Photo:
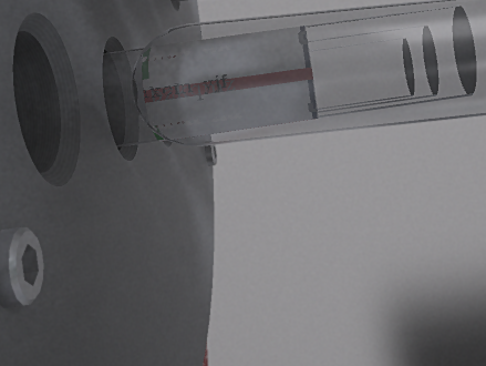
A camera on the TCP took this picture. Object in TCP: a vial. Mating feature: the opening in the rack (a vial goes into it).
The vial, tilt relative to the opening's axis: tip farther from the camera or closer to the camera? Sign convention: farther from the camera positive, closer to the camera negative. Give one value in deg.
0

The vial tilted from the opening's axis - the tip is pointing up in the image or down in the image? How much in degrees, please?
Up, 2°

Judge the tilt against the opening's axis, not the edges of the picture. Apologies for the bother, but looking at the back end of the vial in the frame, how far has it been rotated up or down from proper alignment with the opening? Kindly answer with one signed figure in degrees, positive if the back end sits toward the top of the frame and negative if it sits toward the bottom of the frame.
-2°

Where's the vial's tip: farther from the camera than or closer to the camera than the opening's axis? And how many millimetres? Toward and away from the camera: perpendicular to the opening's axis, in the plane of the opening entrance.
Farther, 4.4 mm

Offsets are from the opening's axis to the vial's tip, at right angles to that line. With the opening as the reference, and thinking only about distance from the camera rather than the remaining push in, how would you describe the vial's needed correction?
Closer to the camera
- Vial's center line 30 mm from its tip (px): [401, 63]
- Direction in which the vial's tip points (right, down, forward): [-0.99, 0.10, -0.07]
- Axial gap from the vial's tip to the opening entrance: 7.6 mm
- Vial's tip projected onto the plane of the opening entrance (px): [65, 100]
